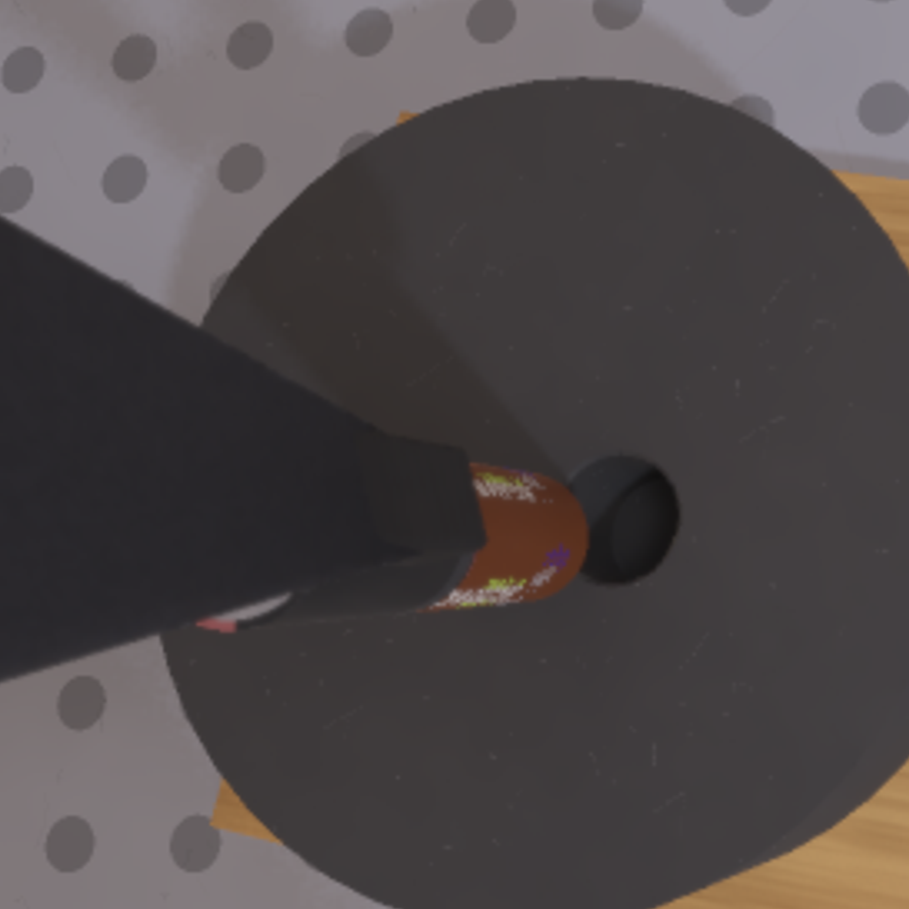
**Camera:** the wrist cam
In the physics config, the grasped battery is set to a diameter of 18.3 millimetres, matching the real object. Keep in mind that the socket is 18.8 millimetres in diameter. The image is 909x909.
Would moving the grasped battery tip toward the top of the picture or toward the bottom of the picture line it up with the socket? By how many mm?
6.1 mm up

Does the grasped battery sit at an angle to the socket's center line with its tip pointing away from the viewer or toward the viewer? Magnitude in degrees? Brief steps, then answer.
Tip at (525, 536)
10 mm back along its center line: (495, 535)
If it were straight, that would be at (487, 527)
The difference has a component of 10.1 px toward the viewer
At about 6.82 px/mm, that's 10.1 / 6.82 = 1.5 mm
Its rear end leans asin(1.5 / 10) = 9° that way, so its tip points away from the viewer
=> 9 degrees away

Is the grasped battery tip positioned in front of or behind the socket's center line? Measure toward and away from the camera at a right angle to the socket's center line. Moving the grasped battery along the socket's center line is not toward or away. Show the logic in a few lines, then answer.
Tip at (525, 536), socket at (615, 518)
Gap along the axis ≈ 3.7 mm
Pushed straight in, it lands at (538, 540)
Its miss has a component of 65.9 px away from the viewer
Scale that way ≈ 6.4 px/mm
Offset = 65.9 / 6.4 = 10.3 mm
=> behind
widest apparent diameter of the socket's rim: 130 px
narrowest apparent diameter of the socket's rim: 120 px
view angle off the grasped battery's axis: 22 degrees
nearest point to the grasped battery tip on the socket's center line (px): (603, 514)
